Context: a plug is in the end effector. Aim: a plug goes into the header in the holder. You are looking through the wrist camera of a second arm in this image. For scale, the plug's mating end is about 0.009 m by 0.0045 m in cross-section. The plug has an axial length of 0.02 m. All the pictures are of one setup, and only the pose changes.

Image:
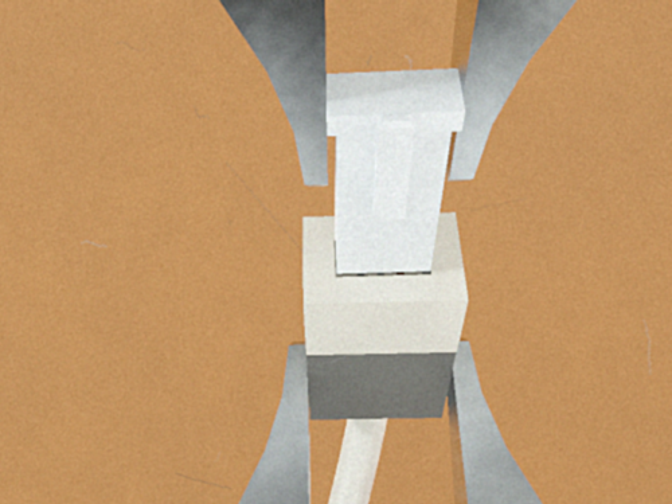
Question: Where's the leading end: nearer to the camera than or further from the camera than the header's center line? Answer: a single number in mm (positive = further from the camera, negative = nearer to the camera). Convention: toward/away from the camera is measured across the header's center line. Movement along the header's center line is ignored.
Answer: 0

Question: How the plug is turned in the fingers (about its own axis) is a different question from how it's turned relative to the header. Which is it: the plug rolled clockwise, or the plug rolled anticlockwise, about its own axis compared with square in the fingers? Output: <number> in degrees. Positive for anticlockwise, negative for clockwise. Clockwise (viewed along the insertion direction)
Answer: 0

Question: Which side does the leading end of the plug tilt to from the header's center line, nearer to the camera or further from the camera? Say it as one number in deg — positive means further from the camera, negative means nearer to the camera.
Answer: 0
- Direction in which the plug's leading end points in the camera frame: [0.07, 0.57, 0.82]
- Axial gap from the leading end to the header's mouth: 0 mm

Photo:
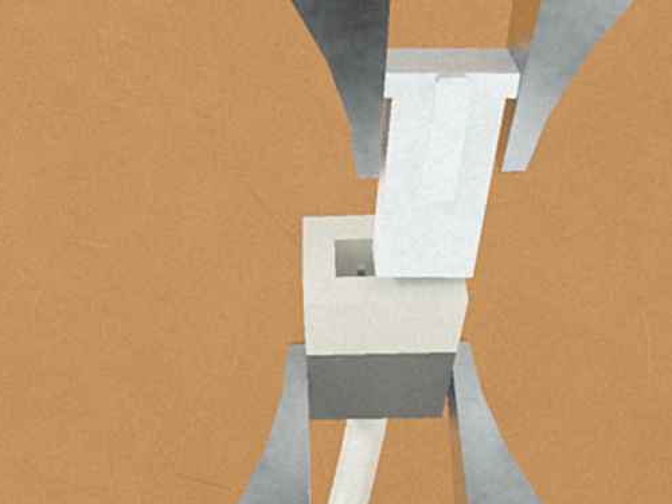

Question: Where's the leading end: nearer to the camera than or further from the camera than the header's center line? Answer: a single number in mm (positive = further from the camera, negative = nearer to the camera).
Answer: -1

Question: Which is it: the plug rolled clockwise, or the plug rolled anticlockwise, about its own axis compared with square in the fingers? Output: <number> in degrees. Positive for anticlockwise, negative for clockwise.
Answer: 0

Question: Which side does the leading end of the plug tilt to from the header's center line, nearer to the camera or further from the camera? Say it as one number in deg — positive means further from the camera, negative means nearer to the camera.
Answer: -16
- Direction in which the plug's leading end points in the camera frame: [0.01, 0.76, 0.64]
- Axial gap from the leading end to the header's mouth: 1 mm

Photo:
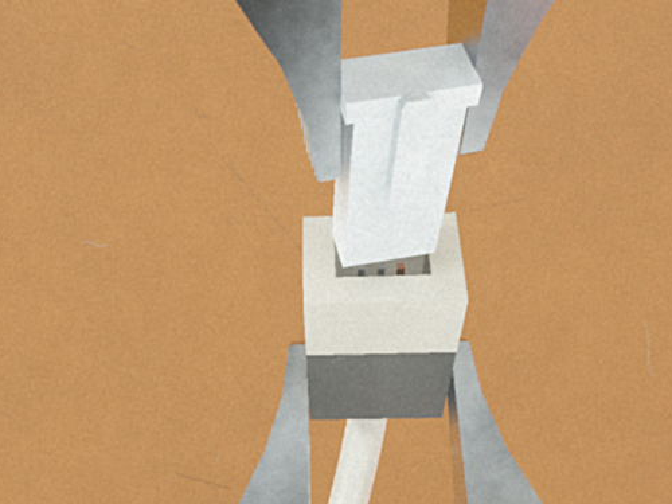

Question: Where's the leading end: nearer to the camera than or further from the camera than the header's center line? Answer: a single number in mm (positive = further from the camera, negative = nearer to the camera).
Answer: 0

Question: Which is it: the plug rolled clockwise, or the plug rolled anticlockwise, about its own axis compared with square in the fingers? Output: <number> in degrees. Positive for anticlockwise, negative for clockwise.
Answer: 0

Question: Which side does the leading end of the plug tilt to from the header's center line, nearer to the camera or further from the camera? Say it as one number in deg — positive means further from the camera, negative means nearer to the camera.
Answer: 0
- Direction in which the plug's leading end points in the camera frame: [0.02, 0.57, 0.82]
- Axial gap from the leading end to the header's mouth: 2 mm

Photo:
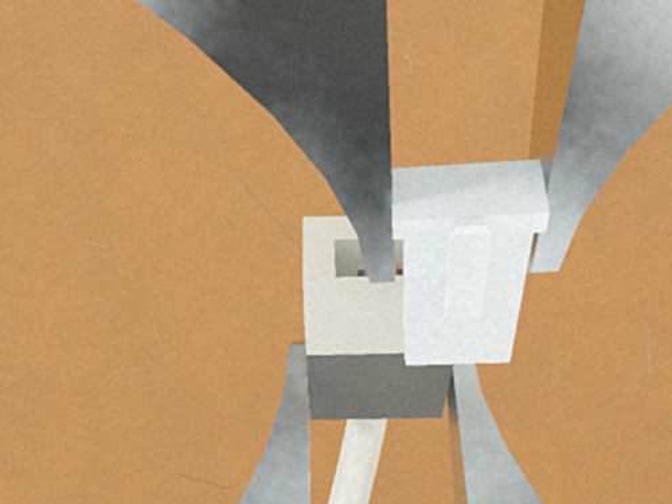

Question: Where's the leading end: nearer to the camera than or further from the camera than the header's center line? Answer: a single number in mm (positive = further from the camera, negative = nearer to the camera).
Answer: -9

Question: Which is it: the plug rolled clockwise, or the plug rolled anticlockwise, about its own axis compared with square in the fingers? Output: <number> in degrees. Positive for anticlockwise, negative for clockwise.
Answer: -2

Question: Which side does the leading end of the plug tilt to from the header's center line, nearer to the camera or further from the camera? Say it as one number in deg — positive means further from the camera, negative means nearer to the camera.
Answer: 1
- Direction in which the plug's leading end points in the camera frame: [0.14, 0.55, 0.82]
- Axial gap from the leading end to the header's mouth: 0 mm

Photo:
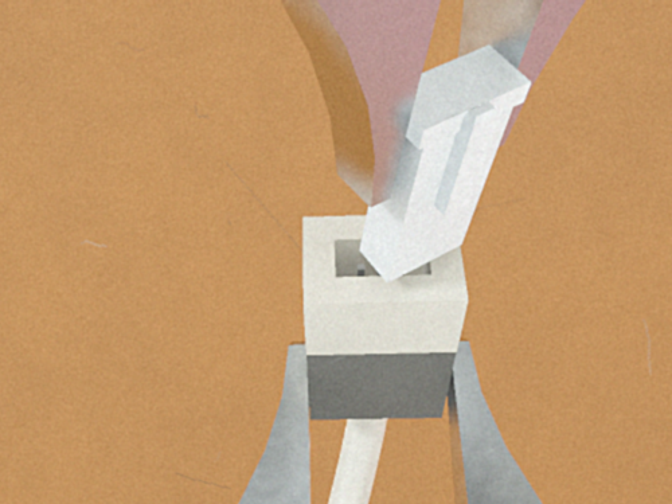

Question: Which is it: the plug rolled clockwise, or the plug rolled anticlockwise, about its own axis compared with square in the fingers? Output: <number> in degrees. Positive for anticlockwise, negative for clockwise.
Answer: 0

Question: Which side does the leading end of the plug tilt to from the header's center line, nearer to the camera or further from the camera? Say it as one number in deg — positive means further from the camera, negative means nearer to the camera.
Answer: 1
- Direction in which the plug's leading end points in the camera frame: [-0.04, 0.54, 0.84]
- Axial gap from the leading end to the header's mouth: 1 mm
